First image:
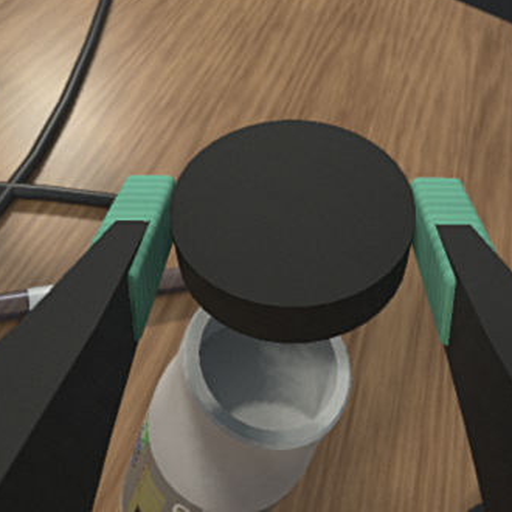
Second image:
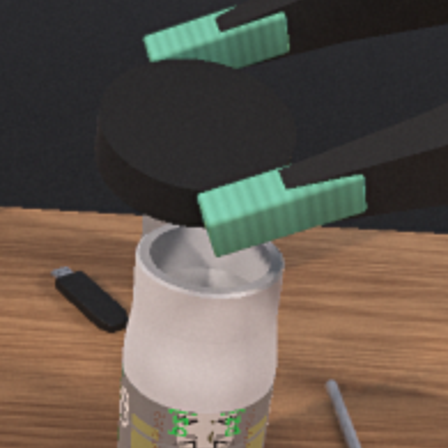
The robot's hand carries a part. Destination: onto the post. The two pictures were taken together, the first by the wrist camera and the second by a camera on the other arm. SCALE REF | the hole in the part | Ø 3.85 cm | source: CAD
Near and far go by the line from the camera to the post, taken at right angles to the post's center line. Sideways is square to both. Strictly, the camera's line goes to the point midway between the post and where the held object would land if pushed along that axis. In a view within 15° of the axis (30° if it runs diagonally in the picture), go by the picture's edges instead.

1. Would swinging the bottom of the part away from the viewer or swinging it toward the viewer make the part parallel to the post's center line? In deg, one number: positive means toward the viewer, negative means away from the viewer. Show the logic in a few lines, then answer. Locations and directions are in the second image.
Bottom at [190, 159]
10 mm back along its center line: [197, 125]
If it were straight, that would be at [193, 117]
The difference has a component of 5.1 px toward the viewer
At about 1.83 px/mm, that's 5.1 / 1.83 = 2.8 mm
Its rear end leans asin(2.8 / 10) = 16° that way, so its bottom points away from the viewer
So: 16
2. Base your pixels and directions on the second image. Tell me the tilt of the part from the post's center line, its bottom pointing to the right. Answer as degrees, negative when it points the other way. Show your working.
Bottom at [190, 159]
10 mm back along its center line: [197, 125]
If it were straight, that would be at [193, 117]
The difference has a component of 4.3 px to the right
At about 4.57 px/mm, that's 4.3 / 4.57 = 0.9 mm
Its rear end leans asin(0.9 / 10) = 5° that way, so its bottom points to the left
So: -5
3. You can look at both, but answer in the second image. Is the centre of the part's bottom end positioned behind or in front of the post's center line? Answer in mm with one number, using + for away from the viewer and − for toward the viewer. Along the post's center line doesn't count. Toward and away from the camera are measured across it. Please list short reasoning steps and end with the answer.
The second image: bottom at [190, 159], post at [210, 254]
The first image: bottom at [292, 240], post at [269, 357]
Let g be the gap along the axis, d the offset away from the second image's camera, and s the offset to the right in the second image
s ≈ -6.9 mm
In the second image it looks 21.0 mm out along the axis: 0.86 g + 0.51 d + 0.01 s = 21.0
In the first image it looks -7.4 mm across the axis (right is positive): 0.99 d + 0.11 s = -7.4
Solving: g = 28.5 mm, d = -6.7 mm
So: -6.7
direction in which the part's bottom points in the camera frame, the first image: [0.01, 0.73, 0.68]
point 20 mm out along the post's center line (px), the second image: [218, 181]
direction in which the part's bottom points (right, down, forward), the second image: [-0.09, 0.63, 0.77]
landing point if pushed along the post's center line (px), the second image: [180, 265]
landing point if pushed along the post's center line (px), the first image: [253, 317]
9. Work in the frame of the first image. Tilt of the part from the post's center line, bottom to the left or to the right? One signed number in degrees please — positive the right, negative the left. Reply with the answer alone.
16
